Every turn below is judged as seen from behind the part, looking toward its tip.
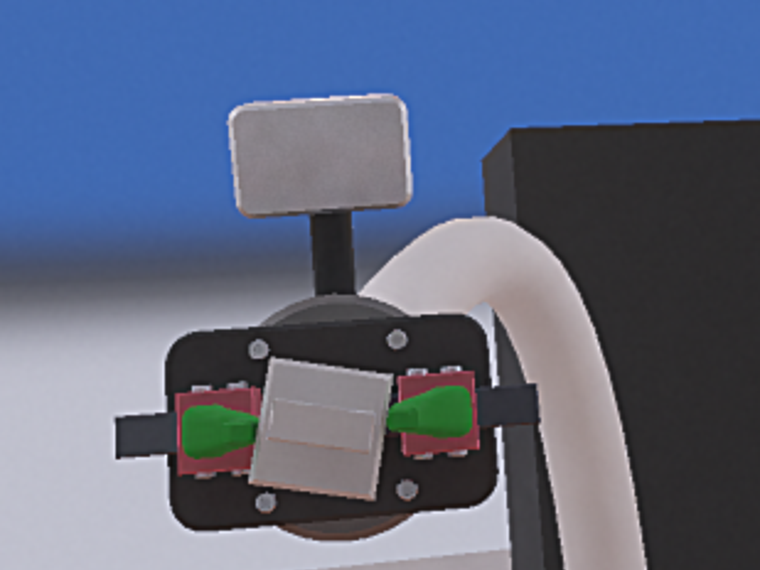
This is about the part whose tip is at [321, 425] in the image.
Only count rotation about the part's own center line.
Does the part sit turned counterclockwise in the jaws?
Yes

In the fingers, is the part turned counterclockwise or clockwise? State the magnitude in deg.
Counterclockwise, 13 deg
